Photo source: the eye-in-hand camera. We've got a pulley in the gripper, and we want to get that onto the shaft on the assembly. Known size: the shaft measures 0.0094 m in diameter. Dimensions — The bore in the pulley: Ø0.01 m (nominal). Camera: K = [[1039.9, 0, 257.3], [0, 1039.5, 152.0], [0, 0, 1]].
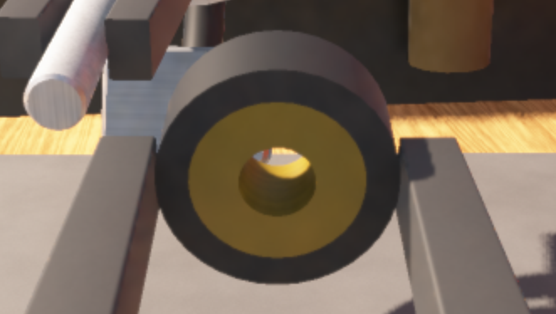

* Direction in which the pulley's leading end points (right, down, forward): [0.02, -0.46, 0.89]
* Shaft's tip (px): (54, 104)
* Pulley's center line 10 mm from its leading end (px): (277, 168)
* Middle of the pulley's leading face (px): (277, 134)
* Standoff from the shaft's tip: 8.6 mm
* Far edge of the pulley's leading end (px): (249, 226)
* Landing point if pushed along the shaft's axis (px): (277, 108)
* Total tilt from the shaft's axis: 0°
